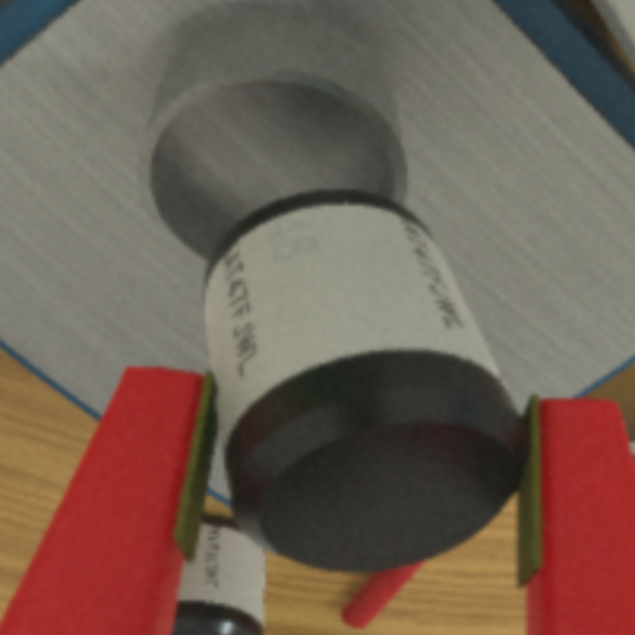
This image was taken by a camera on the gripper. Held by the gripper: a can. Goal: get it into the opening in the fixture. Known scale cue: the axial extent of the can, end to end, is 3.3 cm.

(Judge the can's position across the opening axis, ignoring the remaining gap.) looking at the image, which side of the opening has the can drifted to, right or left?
right

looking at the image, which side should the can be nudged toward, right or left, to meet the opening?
left

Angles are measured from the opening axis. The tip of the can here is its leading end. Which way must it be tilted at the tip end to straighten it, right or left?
right

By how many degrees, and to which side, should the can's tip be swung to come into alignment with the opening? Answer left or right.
8 degrees, right

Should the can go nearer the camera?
Yes
